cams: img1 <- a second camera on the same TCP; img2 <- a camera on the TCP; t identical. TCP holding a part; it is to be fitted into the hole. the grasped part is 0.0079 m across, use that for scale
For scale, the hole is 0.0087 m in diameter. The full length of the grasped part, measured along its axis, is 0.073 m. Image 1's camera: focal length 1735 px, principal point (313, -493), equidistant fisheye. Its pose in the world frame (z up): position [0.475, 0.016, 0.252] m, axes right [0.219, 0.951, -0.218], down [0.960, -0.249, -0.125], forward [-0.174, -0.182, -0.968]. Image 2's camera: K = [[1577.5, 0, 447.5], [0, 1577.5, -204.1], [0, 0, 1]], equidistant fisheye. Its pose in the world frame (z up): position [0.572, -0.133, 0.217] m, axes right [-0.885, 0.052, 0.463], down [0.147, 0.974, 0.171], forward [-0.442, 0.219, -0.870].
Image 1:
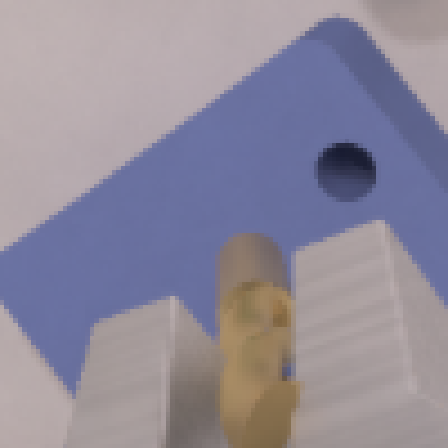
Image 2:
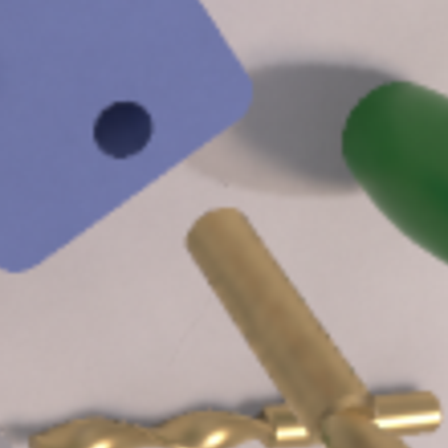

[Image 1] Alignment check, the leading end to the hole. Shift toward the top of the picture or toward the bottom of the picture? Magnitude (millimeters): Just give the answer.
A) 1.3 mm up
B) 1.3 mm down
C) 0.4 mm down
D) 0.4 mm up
A
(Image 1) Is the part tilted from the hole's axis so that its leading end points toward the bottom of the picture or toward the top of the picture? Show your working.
Leading end at (250, 263)
50 mm back along its center line: (261, 359)
If it were straight, that would be at (109, 418)
The difference has a component of 64.7 px toward the top of the picture
At about 10.01 px/mm, that's 64.7 / 10.01 = 6.5 mm
Its rear end leans asin(6.5 / 50) = 7° that way, so its leading end points toward the bottom of the picture
Answer: Down
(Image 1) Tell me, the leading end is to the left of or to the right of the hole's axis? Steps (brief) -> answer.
Leading end at (250, 263), hole at (346, 172)
Gap along the axis ≈ 40.3 mm
Pushed straight in, it lands at (324, 179)
Its miss has a component of 21.8 px left
Scale that way ≈ 7.1 px/mm
Offset = 21.8 / 7.1 = 3.1 mm
Answer: Left
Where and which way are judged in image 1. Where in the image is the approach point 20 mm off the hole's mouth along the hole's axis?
(314, 209)
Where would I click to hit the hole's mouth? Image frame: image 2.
(123, 129)
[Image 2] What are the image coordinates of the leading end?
(213, 229)
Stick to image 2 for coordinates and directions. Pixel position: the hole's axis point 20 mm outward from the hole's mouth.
(167, 185)
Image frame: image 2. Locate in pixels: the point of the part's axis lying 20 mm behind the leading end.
(291, 345)
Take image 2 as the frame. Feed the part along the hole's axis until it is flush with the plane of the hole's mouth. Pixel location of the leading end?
(116, 109)
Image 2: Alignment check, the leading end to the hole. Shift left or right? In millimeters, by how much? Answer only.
0.8 mm right
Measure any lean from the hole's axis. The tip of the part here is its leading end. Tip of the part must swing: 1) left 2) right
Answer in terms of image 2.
2
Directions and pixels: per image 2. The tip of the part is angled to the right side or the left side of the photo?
It is angled to the left side.
